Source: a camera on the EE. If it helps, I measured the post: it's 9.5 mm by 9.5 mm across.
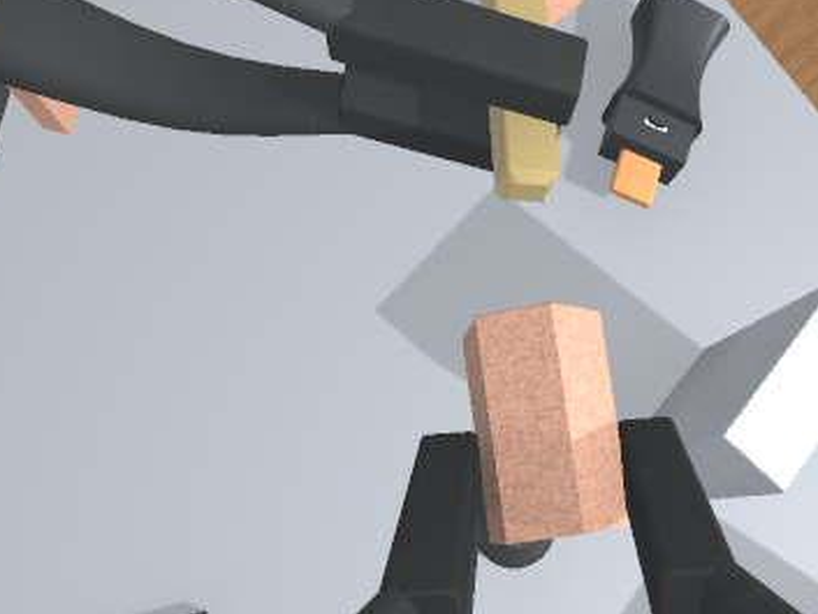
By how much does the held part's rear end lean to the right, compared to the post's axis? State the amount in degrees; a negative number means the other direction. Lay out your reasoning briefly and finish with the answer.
Leading end at [529, 323]
30 mm back along its center line: [556, 511]
If it were straight, that would be at [543, 512]
The difference has a component of 13.1 px to the right
At about 6.42 px/mm, that's 13.1 / 6.42 = 2.0 mm
Its rear end leans asin(2.0 / 30) = 4° that way, so its leading end points to the left
=> 4

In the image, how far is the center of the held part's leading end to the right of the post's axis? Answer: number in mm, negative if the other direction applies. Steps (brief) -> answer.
Leading end at [529, 323], post at [527, 192]
Gap along the axis ≈ 25.4 mm
Pushed straight on, it lands at [517, 170]
Its miss has a component of 8.3 px to the left
Scale that way ≈ 5.97 px/mm
Offset = 8.3 / 5.97 = 1.4 mm
=> -1.4

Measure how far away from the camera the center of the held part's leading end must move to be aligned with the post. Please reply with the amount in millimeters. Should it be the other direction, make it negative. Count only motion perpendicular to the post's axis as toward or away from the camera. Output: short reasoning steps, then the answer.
Leading end at [529, 323], post at [527, 192]
Gap along the axis ≈ 25.4 mm
Pushed straight on, it lands at [517, 170]
Its miss has a component of 23.4 px nearer to the camera
Scale that way ≈ 2.91 px/mm
Offset = 23.4 / 2.91 = 8.0 mm
=> 8.0

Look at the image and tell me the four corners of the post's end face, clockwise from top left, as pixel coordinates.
[511, 180], [556, 183], [542, 204], [500, 201]
